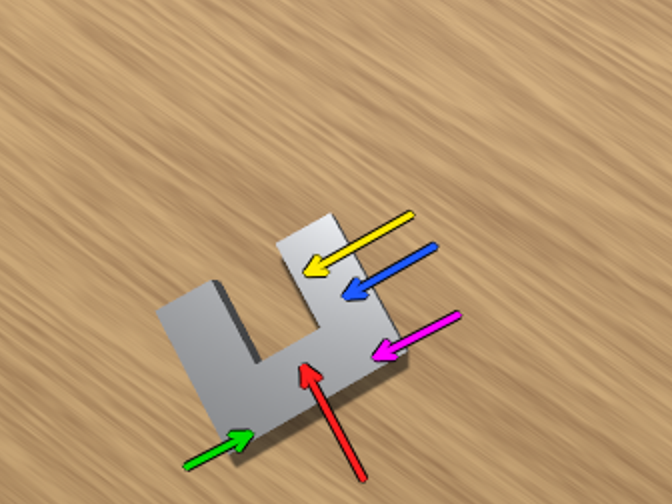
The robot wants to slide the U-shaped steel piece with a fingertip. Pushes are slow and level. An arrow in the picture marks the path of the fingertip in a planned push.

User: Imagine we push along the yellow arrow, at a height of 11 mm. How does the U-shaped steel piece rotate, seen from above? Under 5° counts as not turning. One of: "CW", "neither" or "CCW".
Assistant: CCW
